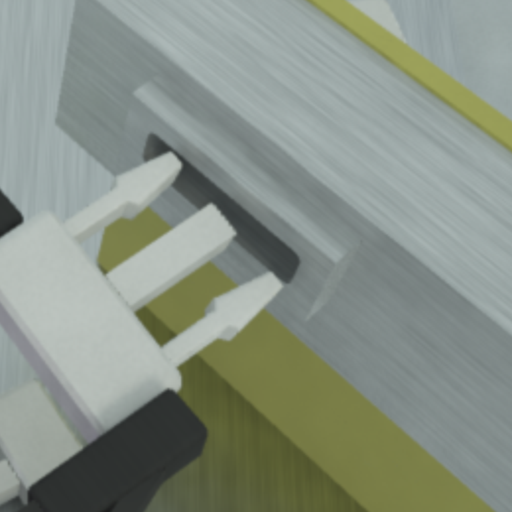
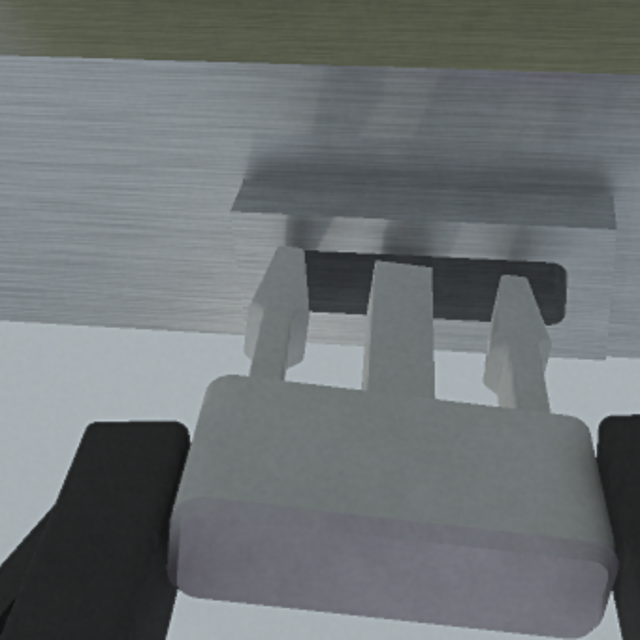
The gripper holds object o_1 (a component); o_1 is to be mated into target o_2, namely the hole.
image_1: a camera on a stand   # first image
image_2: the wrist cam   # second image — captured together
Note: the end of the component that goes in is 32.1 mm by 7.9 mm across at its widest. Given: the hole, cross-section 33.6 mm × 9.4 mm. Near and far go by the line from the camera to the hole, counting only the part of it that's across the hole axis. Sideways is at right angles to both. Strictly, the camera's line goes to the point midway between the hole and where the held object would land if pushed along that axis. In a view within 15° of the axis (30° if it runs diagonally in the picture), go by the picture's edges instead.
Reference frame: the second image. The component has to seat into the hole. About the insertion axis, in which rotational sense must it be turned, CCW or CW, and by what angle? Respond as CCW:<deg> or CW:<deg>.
CCW:10
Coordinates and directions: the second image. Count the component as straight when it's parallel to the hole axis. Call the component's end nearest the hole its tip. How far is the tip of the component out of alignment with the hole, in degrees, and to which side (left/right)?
5 degrees, left
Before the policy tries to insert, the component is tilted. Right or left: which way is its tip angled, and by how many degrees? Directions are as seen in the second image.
Left, 5 degrees
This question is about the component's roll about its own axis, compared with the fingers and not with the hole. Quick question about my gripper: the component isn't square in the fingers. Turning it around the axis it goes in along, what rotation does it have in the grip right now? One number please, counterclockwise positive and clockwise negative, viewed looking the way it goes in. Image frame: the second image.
-10°
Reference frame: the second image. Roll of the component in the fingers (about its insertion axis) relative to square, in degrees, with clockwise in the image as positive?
10°
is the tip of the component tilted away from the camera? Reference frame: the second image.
yes
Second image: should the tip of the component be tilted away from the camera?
no
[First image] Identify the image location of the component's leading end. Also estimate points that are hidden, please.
(220, 225)
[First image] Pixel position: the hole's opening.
(218, 206)
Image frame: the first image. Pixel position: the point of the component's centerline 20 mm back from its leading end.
(126, 289)
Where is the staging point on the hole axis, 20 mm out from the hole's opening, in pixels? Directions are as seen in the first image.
(134, 273)
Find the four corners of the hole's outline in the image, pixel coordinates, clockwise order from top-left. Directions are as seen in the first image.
(149, 128), (302, 258), (288, 287), (141, 160)
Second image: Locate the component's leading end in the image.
(398, 290)
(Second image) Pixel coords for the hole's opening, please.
(421, 287)
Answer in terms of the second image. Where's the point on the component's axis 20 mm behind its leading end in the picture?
(395, 410)
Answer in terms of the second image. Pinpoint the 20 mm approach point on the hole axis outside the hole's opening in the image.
(401, 419)
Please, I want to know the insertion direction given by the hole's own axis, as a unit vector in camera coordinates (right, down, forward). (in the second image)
[0.11, -0.48, 0.87]
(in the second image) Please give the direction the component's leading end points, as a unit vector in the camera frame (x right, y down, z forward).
[0.00, -0.39, 0.92]
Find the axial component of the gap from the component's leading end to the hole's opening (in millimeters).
1.9
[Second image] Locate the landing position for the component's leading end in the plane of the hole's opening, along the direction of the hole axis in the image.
(400, 279)
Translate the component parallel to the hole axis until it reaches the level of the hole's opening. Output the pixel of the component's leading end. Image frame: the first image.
(227, 219)
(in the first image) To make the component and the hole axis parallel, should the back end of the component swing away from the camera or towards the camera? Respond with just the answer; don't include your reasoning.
towards
